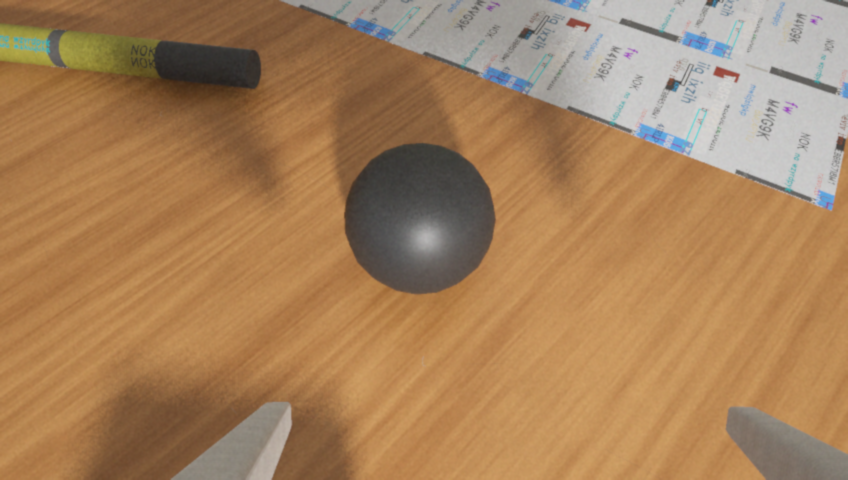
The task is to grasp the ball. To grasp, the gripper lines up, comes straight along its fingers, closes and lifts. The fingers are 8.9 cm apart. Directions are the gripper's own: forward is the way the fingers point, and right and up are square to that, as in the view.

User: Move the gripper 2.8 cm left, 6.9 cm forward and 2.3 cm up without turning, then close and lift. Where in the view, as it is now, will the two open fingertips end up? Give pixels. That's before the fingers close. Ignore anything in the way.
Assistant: (251, 237) and (531, 240)

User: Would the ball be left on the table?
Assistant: No.

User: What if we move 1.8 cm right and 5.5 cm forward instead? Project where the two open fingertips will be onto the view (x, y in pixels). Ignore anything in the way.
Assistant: (393, 322) and (689, 325)

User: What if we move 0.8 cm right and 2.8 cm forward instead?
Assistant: (349, 359) and (700, 362)

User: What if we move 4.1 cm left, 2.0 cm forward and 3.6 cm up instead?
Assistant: (121, 221) and (517, 225)

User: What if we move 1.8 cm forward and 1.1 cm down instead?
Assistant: (310, 418) and (681, 422)
